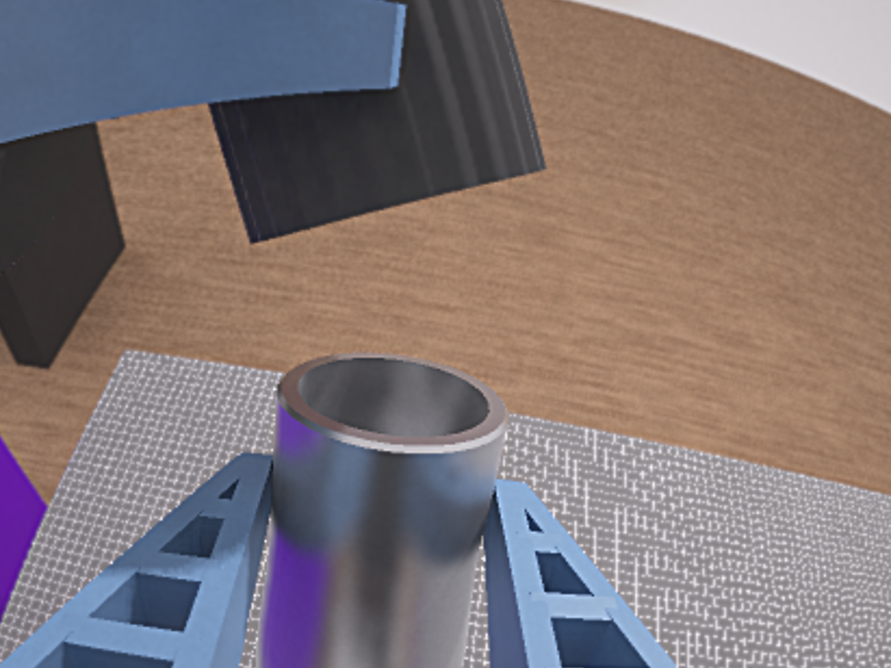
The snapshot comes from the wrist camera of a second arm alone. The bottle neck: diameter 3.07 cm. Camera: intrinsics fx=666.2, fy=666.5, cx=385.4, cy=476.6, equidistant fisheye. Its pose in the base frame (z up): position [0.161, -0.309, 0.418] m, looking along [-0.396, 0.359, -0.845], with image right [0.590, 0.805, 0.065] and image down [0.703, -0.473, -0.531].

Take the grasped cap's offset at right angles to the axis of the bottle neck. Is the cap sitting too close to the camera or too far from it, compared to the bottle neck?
Too far
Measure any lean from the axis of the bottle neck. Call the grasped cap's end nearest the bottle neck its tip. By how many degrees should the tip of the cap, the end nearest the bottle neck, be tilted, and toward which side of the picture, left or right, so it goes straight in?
22° to the left
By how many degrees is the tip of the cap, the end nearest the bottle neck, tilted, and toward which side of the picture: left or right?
22° to the right
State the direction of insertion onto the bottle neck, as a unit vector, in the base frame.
[0.34, -0.32, -0.89]
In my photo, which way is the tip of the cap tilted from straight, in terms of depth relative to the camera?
Toward the camera
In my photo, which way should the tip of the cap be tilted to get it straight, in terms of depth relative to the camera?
Away from the camera
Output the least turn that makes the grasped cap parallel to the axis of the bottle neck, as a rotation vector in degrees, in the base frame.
[-12, 16, -10]
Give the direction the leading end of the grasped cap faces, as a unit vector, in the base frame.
[0.61, -0.06, -0.79]
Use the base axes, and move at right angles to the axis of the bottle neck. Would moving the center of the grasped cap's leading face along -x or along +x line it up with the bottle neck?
+x
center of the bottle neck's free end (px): [394, 392]
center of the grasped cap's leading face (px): [396, 201]
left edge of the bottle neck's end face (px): [283, 379]
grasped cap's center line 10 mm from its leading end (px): [375, 124]
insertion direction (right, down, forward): [-0.12, 0.86, 0.50]
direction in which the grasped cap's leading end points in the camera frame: [0.26, 0.88, 0.41]
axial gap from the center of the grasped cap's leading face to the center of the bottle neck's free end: 24.3 mm
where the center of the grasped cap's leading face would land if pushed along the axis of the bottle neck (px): [374, 381]
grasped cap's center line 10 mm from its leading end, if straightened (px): [406, 122]
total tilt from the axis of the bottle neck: 22°
